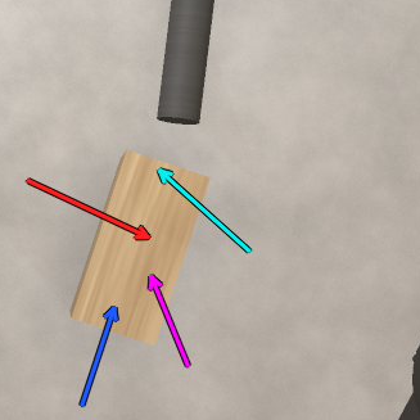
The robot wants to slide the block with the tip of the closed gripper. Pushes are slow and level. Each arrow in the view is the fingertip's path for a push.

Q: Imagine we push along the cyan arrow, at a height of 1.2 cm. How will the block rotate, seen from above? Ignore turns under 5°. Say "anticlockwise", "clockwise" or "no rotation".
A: anticlockwise
